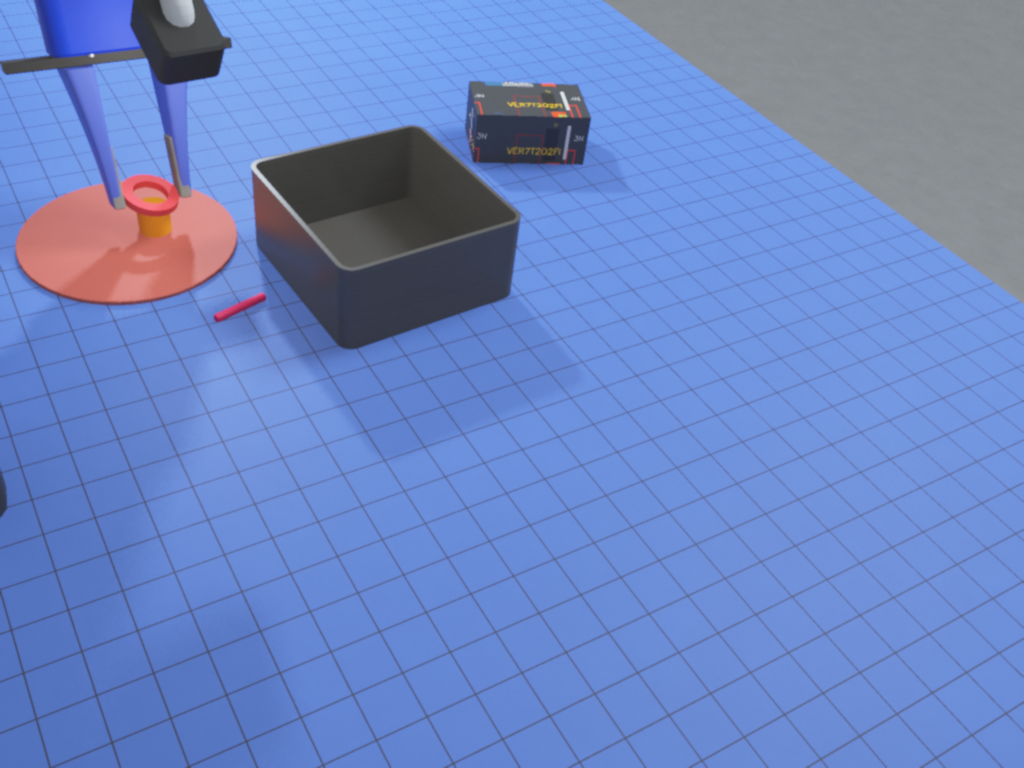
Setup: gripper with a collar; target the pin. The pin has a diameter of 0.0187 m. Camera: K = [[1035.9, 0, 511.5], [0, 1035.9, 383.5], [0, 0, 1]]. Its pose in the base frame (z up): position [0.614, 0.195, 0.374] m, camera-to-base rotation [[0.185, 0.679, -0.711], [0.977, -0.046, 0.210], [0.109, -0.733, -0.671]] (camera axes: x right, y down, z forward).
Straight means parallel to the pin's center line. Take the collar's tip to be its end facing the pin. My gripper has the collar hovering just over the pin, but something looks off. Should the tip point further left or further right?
Further right.
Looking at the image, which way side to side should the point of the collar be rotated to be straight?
Right
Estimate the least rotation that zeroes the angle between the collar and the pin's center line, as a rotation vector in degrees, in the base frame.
[14, -6, 0]
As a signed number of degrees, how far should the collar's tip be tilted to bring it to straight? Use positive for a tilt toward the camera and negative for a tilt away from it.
+8°
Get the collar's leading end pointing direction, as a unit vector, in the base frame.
[-0.10, -0.24, -0.96]
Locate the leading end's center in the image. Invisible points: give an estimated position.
(149, 198)
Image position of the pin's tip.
(152, 205)
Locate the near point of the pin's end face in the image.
(153, 214)
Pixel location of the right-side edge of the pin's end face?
(168, 204)
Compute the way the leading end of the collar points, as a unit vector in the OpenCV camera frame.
[-0.36, 0.65, 0.66]
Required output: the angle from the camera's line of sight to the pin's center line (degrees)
57°
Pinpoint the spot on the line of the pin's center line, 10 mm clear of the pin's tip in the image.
(150, 190)
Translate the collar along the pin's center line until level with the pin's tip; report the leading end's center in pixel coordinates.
(150, 204)
